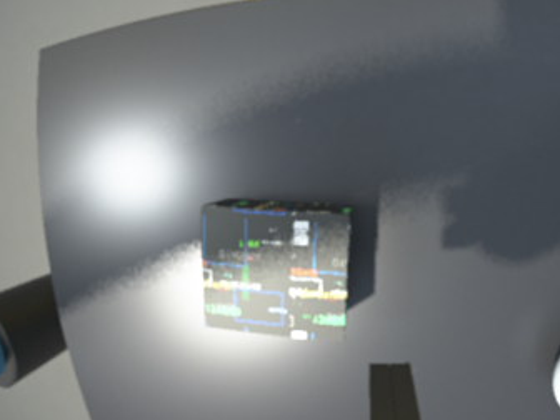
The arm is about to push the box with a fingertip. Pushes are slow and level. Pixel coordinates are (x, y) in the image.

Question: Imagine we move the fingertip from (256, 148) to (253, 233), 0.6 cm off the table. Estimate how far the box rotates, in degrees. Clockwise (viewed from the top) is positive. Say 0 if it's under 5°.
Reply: -11
